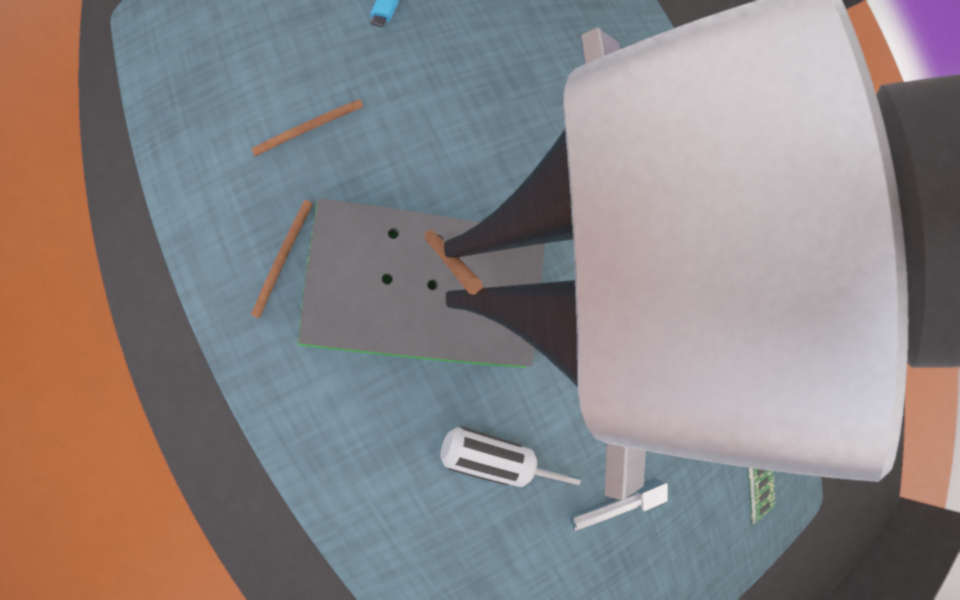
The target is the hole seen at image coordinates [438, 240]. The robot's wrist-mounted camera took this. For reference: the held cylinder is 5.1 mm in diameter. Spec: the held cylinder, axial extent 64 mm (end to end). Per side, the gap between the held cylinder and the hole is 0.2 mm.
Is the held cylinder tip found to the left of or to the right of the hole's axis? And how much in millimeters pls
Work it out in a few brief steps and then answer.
Leading end at (430,235), hole at (438,240)
Gap along the axis ≈ 23.3 mm
Pushed straight in, it lands at (422,244)
Its miss has a component of 15.7 px left
Scale that way ≈ 2.05 px/mm
Offset = 15.7 / 2.05 = 7.7 mm
So: left, 7.7 mm
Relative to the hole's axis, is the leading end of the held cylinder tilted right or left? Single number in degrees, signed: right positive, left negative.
-4
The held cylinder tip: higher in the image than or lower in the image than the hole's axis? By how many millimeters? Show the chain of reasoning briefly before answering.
Leading end at (430,235), hole at (438,240)
Gap along the axis ≈ 23.3 mm
Pushed straight in, it lands at (422,244)
Its miss has a component of 4.5 px toward the bottom of the picture
Scale that way ≈ 2.05 px/mm
Offset = 4.5 / 2.05 = 2.2 mm
So: lower, 2.2 mm
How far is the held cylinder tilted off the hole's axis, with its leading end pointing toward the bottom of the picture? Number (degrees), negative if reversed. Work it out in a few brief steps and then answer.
Leading end at (430,235)
50 mm back along its center line: (461,271)
If it were straight, that would be at (454,209)
The difference has a component of 59.5 px toward the bottom of the picture
At about 3.07 px/mm, that's 59.5 / 3.07 = 19.4 mm
Its back end leans asin(19.4 / 50) = 23° that way, so its leading end points toward the top of the picture
So: -23
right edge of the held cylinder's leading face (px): (435,236)
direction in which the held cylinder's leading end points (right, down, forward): [-0.31, -0.36, 0.88]
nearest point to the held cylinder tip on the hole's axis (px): (447,231)
